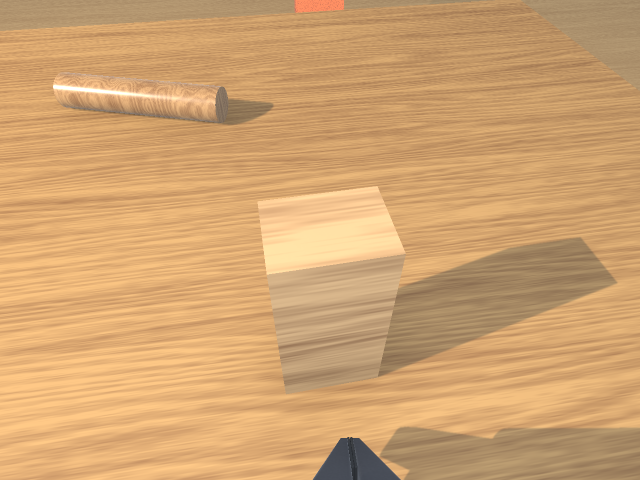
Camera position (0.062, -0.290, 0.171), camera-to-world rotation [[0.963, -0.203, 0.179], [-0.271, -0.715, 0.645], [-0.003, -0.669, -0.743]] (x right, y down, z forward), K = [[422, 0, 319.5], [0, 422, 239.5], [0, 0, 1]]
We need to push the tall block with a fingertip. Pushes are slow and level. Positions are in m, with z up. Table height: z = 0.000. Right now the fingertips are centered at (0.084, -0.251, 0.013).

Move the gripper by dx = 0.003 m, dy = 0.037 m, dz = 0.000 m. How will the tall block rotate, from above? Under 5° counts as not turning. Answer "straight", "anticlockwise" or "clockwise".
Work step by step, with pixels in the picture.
The push goes from (349, 450) to (327, 353).
In the picture, it goes mostly up.
The center of mass is at (326, 302). Projected to the push's height, it's at (325, 339).
The push's line passes through the center of mass.
Pushing up, through the center of mass, slides it with almost no turn.
Answer: straight
